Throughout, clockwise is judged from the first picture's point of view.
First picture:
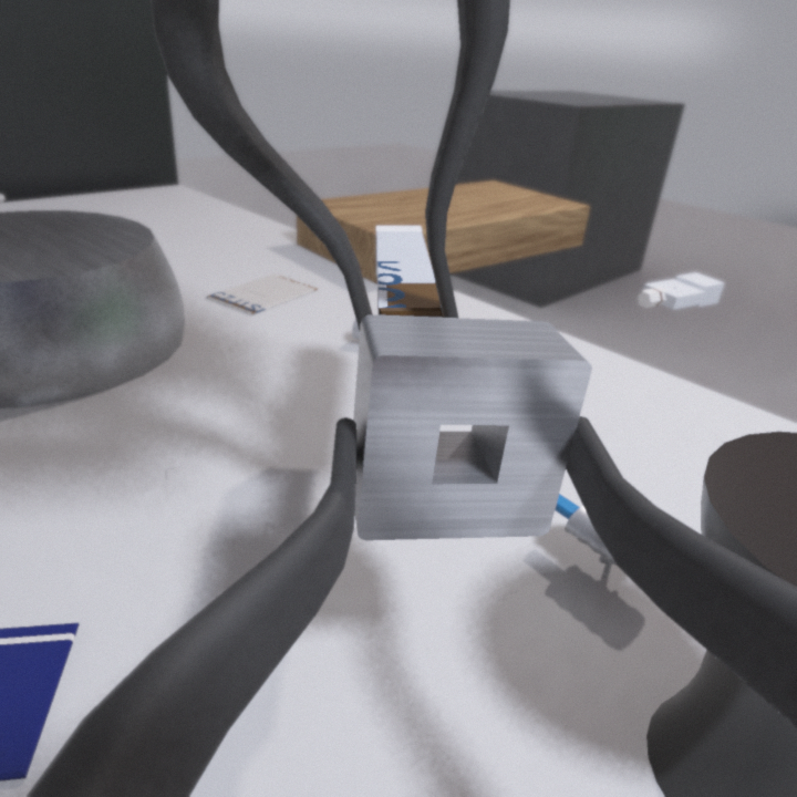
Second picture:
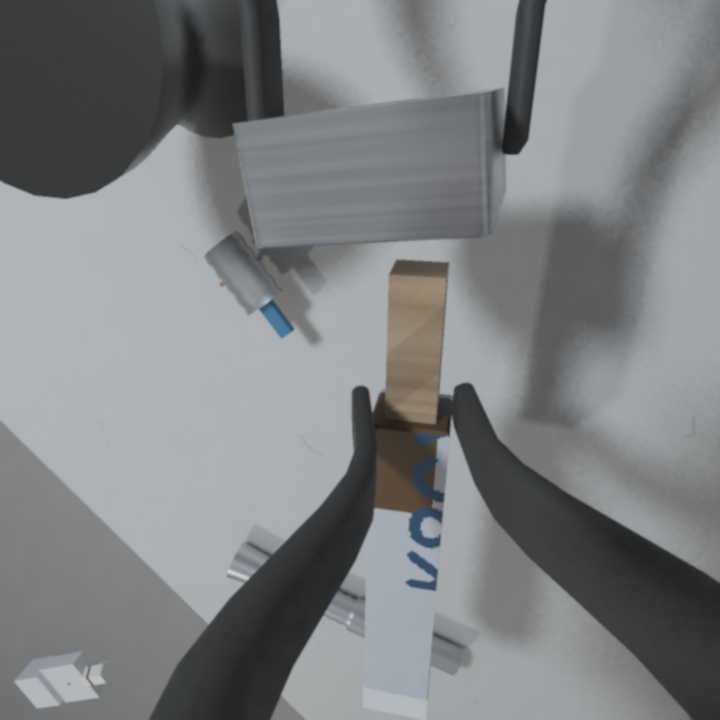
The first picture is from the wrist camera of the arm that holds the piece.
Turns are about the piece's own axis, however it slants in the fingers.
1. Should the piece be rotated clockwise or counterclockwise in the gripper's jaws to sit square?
counterclockwise
